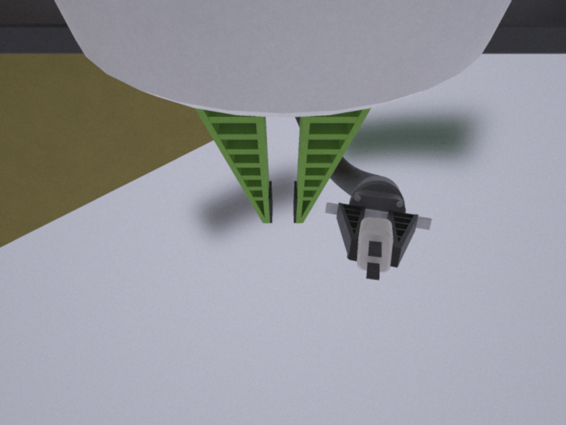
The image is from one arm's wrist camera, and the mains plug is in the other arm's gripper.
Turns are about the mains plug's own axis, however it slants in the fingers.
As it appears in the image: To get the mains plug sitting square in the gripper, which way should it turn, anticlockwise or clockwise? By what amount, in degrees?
Clockwise, 5°
